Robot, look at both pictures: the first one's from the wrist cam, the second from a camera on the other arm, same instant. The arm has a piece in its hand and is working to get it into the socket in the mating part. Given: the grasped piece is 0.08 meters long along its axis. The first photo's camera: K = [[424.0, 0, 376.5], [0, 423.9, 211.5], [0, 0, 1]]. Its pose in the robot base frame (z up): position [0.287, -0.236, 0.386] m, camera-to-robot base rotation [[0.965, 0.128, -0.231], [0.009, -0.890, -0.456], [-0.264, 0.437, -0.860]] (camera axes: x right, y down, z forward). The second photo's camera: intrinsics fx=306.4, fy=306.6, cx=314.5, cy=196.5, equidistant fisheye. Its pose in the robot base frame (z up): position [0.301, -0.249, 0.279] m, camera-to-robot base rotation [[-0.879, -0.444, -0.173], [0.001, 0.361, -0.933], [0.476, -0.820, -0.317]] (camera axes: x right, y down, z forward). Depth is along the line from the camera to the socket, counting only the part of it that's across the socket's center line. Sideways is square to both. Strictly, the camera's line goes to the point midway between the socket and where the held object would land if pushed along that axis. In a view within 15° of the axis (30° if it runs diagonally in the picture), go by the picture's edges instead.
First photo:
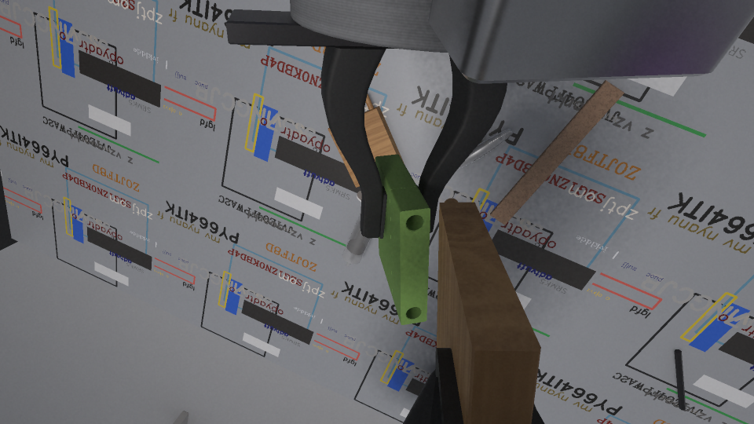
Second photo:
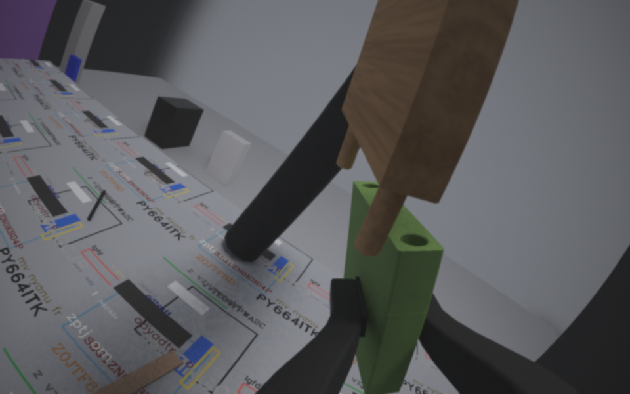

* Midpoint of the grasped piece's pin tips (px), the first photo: (449, 260)
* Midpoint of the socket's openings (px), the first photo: (414, 271)
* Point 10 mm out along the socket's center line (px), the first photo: (421, 289)
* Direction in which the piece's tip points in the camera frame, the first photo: [0.06, -0.36, 0.93]
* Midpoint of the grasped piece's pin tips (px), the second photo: (352, 198)
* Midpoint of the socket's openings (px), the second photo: (387, 206)
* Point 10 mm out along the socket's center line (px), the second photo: (392, 170)
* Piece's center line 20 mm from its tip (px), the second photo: (381, 121)
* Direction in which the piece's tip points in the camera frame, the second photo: [-0.29, 0.85, 0.44]
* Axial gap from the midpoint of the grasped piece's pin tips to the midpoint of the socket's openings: 4.0 mm
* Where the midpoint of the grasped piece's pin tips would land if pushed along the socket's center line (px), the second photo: (350, 213)
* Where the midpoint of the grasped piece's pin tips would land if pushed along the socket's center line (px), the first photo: (445, 253)
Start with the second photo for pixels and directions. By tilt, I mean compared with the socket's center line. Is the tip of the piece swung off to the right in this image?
No.
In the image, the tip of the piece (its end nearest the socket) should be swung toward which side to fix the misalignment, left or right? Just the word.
right
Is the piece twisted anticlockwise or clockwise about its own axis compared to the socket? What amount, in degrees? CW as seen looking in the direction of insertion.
0.6° clockwise
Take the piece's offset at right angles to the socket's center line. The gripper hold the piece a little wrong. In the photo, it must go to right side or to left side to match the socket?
Right side
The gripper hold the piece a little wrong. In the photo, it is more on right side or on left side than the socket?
Left side
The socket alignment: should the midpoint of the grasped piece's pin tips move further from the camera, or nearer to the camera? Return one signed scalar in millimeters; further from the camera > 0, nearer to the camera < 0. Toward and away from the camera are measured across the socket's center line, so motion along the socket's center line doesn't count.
9.0
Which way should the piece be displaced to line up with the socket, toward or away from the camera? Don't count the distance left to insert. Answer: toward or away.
away
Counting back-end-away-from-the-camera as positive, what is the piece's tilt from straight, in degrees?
-5.9 degrees
